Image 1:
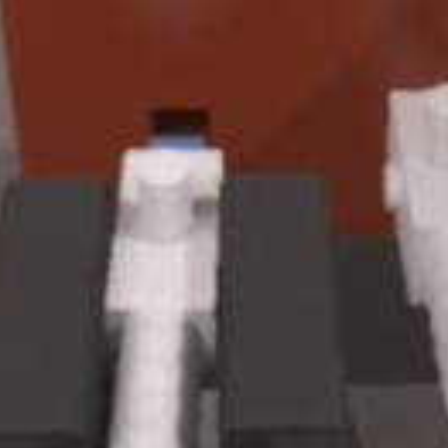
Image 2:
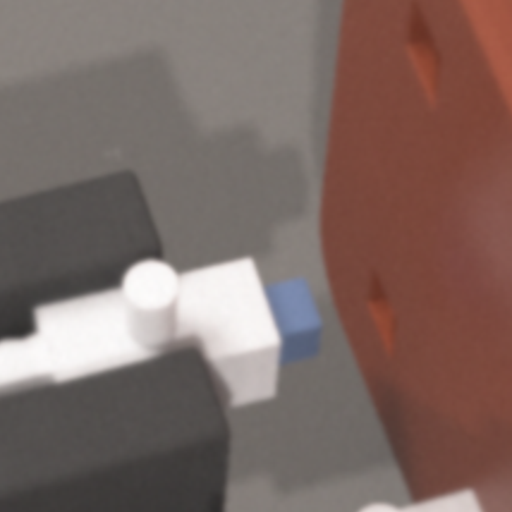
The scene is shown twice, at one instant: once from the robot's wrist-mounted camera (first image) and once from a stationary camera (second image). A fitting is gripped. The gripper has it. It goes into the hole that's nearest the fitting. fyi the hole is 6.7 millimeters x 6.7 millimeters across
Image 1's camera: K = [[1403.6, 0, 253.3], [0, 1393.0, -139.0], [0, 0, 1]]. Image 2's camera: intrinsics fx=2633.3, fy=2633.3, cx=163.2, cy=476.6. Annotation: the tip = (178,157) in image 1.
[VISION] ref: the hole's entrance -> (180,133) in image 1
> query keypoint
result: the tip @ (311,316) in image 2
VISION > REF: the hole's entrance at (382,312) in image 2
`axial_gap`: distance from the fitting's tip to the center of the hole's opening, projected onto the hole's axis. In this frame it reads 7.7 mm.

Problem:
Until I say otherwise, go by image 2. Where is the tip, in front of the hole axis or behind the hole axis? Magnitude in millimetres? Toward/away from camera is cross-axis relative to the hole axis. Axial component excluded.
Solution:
In front, 2.7 mm
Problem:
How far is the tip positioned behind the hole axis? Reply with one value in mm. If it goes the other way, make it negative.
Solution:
-2.7
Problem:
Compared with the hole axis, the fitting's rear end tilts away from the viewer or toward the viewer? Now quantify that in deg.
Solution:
Away, 0.7°
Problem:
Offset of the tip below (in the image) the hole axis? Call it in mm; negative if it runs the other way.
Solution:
-1.4
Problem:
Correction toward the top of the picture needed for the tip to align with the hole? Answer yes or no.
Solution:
No
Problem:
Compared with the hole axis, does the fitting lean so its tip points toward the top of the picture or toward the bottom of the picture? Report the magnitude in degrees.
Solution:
Down, 1.5°
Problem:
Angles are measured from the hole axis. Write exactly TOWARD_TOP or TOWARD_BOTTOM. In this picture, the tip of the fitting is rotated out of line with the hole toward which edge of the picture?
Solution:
TOWARD_BOTTOM
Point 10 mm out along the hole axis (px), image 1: (178,192)
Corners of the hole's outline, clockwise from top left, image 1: (149,111), (208,110), (209,154), (152,156)
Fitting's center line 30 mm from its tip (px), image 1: (160,374)
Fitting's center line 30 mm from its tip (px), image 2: (20,385)
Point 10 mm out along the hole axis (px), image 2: (288,337)
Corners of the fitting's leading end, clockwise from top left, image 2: (305,276), (322,325), (318,355), (301,307)
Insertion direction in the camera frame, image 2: [0.95, -0.26, 0.15]
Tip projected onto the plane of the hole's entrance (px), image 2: (384,297)
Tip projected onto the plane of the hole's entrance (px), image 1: (179,113)
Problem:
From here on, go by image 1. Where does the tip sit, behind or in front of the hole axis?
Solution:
In front
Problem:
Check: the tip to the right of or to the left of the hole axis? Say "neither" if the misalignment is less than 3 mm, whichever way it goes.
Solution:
neither
